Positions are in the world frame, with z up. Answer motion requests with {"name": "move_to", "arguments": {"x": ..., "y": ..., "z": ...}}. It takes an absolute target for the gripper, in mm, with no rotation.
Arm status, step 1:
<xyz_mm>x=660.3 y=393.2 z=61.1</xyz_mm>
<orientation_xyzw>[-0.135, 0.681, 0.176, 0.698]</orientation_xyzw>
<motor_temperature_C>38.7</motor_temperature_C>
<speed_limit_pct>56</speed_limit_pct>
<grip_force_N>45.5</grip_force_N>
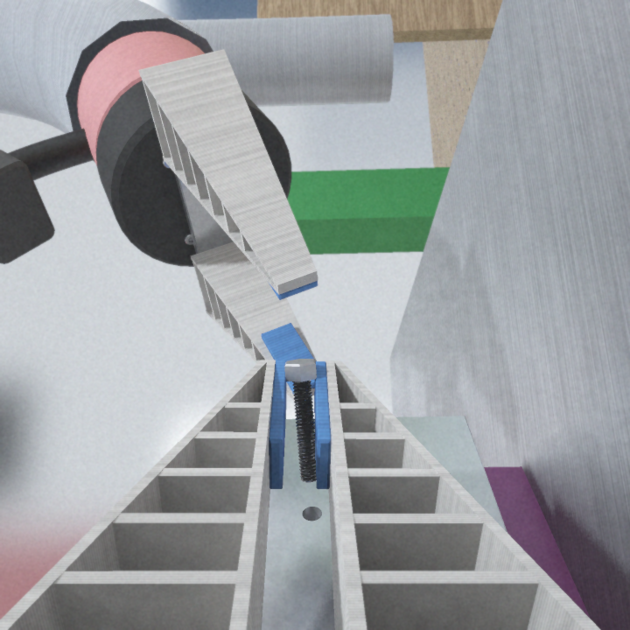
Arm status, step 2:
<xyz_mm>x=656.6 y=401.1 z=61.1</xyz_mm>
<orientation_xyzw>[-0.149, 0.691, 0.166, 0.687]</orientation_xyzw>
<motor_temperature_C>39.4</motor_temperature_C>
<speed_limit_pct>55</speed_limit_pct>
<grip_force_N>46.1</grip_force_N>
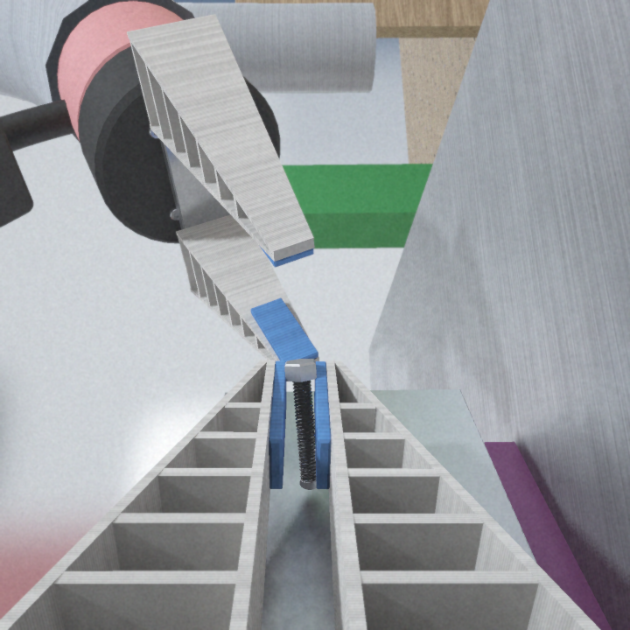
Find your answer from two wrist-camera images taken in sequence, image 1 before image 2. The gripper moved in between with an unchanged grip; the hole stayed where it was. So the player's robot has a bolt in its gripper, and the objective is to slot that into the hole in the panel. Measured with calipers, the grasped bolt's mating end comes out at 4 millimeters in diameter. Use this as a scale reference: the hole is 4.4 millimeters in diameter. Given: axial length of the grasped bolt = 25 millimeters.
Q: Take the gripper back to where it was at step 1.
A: {"name": "move_to", "arguments": {"x": 660.3, "y": 393.2, "z": 61.1}}
